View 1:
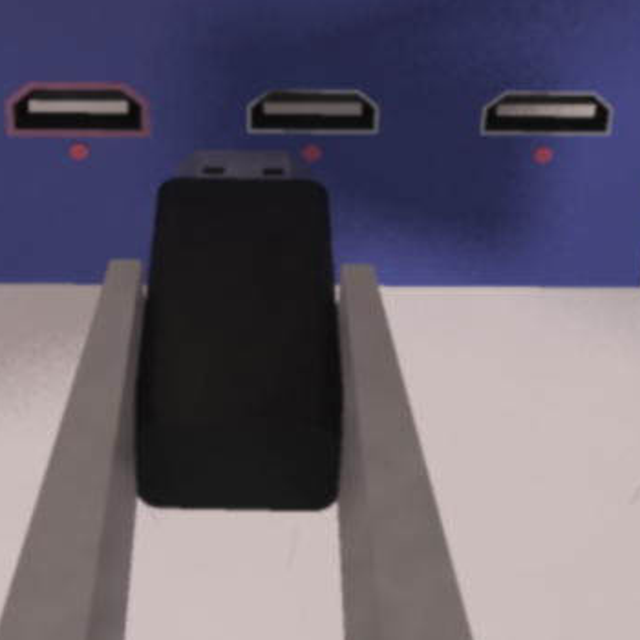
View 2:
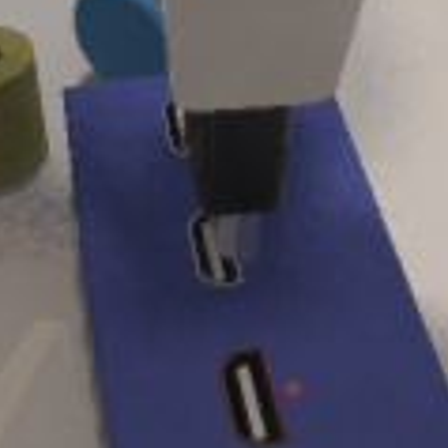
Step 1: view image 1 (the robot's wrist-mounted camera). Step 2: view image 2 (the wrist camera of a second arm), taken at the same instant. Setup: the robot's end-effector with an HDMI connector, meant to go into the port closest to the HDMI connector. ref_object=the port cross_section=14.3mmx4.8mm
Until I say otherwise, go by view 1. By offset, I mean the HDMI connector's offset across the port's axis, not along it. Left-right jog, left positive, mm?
-8 mm

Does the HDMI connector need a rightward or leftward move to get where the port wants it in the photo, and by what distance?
Rightward, 8 mm

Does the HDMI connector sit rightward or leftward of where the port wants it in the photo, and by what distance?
Leftward, 8 mm

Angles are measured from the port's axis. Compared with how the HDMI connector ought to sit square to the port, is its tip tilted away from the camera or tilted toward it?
Toward it

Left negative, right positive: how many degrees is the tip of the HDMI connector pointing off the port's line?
2°

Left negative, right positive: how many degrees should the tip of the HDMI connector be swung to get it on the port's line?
-2°

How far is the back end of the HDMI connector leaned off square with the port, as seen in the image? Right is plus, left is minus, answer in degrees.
-2°
